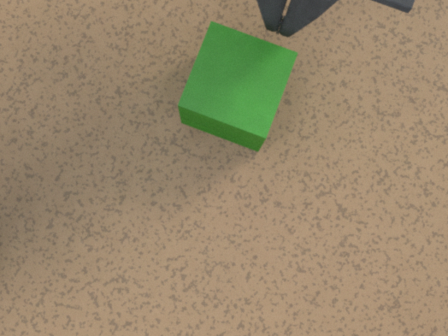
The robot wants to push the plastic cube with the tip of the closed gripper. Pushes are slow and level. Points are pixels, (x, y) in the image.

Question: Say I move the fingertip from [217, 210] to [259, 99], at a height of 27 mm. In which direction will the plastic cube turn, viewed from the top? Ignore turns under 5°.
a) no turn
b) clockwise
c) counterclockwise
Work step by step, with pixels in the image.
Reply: In the image, it goes mostly up.
The center of mass is at [236, 90].
The push's line passes right of the center of mass.
Pushing up, right of the center of mass, turns it counterclockwise.
Answer: c
